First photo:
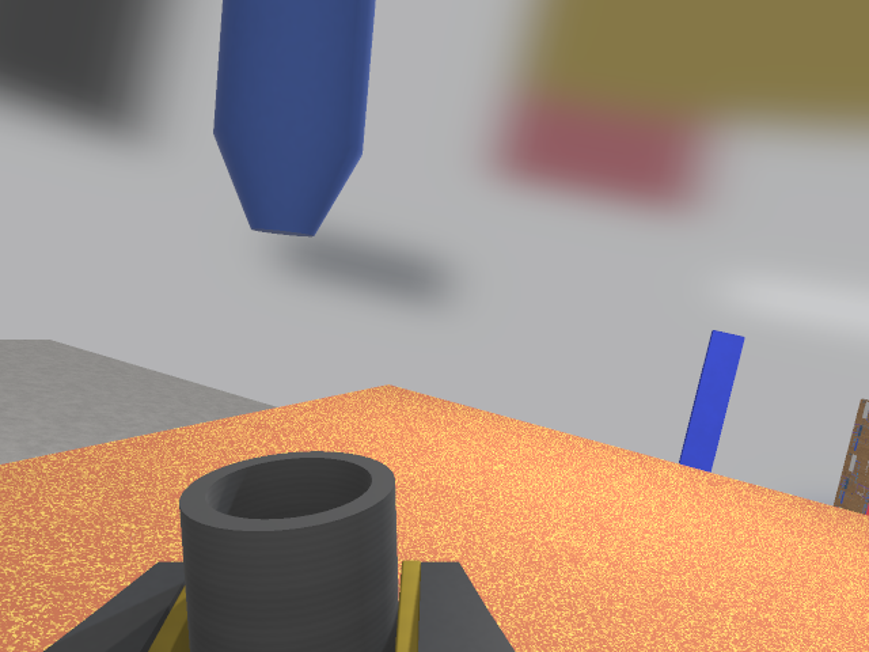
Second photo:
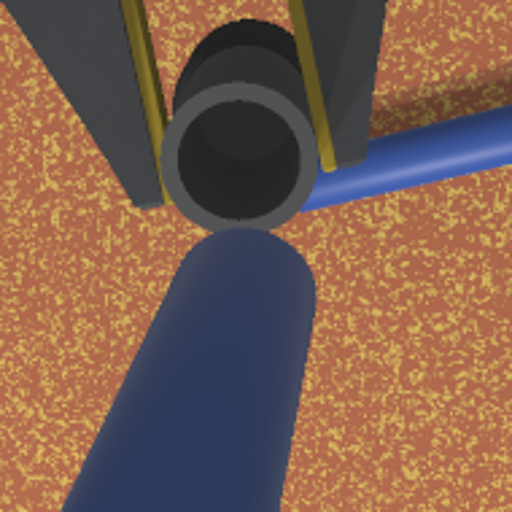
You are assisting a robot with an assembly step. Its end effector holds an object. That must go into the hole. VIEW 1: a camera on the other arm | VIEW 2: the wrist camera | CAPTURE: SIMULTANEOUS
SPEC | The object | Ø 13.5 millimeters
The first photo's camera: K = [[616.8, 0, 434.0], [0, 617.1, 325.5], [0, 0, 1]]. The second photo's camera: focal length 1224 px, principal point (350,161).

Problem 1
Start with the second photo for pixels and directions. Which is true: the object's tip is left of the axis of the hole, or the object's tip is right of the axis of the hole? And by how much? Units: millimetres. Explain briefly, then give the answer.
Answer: Tip at (255,263), hole at (239,160)
Gap along the axis ≈ 22.2 mm
Pushed straight in, it lands at (259,207)
Its miss has a component of 19.2 px right
Scale that way ≈ 8.61 px/mm
Offset = 19.2 / 8.61 = 2.2 mm
So: right, 2.2 mm

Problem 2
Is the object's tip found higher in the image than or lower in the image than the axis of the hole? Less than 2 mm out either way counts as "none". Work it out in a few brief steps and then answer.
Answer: Tip at (255,263), hole at (239,160)
Gap along the axis ≈ 22.2 mm
Pushed straight in, it lands at (259,207)
Its miss has a component of 46.5 px down in the image
Scale that way ≈ 8.35 px/mm
Offset = 46.5 / 8.35 = 5.6 mm
So: lower

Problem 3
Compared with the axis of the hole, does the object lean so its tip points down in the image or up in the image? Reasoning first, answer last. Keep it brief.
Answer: Tip at (255,263)
30 mm back along its center line: (207,409)
If it were straight, that would be at (247,381)
The difference has a component of 28.5 px down in the image
At about 12.37 px/mm, that's 28.5 / 12.37 = 2.3 mm
Its rear end leans asin(2.3 / 30) = 4° that way, so its tip points up in the image
So: up

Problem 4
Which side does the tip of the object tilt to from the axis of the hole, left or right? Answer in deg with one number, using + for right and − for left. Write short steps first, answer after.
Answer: Tip at (255,263)
30 mm back along its center line: (207,409)
If it were straight, that would be at (247,381)
The difference has a component of 40.5 px left
At about 13.28 px/mm, that's 40.5 / 13.28 = 3.0 mm
Its rear end leans asin(3.0 / 30) = 6° that way, so its tip points right
So: 6
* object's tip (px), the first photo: (283,232)
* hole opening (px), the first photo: (291,484)
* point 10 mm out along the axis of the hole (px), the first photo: (285,373)
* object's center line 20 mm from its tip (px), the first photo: (300,13)
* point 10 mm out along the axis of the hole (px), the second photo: (236,180)
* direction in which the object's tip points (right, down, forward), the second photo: [0.05, -0.29, 0.96]
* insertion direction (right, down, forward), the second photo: [-0.06, -0.22, 0.97]
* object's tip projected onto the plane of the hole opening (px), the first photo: (294,462)

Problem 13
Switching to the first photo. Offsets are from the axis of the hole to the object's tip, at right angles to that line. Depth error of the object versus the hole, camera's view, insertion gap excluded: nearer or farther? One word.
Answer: farther

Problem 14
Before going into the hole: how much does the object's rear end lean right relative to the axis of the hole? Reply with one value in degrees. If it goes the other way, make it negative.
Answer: 7

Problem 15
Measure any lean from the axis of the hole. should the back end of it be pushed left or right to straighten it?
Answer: left
